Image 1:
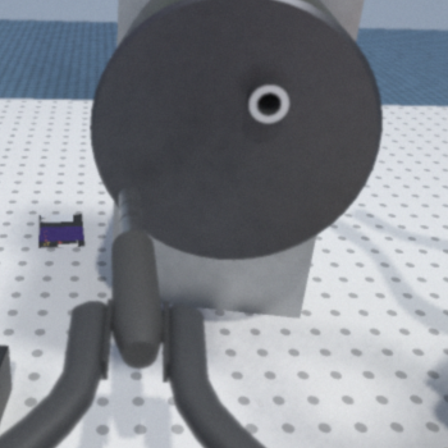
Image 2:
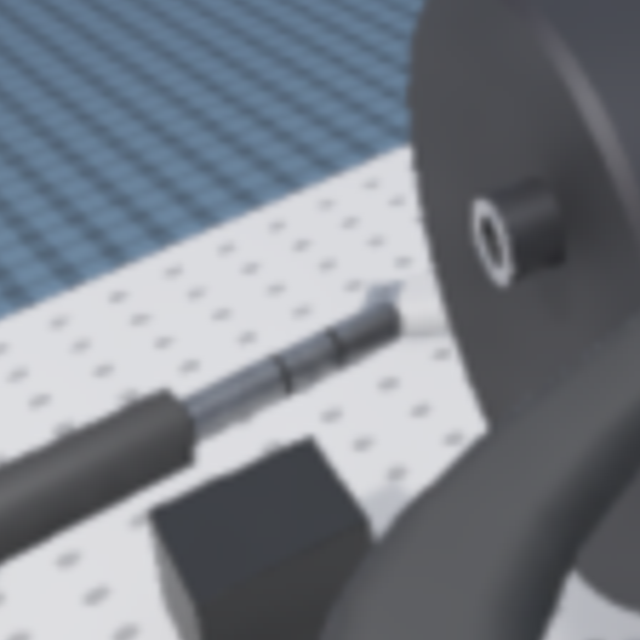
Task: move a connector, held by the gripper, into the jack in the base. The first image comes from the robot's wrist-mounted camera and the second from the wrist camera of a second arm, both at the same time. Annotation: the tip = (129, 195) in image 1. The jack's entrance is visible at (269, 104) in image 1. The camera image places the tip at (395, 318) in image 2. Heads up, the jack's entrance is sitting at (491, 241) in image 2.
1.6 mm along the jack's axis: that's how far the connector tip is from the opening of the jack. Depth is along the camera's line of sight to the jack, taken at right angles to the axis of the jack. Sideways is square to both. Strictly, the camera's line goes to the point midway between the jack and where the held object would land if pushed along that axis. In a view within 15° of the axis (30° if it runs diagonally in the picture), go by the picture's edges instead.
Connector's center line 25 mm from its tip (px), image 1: (132, 238)
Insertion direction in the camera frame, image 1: [0.13, -0.46, 0.88]
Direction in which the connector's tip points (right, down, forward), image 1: [-0.03, -0.46, 0.89]
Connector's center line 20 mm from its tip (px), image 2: (255, 387)
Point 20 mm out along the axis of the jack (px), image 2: (319, 307)
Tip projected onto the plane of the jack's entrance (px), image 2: (407, 313)
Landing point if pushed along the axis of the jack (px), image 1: (130, 193)
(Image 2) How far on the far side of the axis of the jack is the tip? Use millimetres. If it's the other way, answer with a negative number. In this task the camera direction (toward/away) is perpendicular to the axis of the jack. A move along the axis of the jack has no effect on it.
47.3
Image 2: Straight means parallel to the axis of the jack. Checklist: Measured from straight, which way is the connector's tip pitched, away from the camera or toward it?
The tip is pitched 8° away from the camera.
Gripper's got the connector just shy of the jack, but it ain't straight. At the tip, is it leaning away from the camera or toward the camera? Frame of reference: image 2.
Away
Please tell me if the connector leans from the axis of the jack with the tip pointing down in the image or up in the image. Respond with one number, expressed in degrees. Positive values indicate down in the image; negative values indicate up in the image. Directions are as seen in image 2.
-5
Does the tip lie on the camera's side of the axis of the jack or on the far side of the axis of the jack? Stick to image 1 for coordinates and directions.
Far side
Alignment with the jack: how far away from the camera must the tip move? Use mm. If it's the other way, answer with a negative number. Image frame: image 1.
-30.5
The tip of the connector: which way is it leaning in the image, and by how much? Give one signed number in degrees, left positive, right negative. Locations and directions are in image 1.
9°
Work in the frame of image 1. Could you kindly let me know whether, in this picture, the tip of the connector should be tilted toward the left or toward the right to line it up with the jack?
The tip should be tilted toward the right.
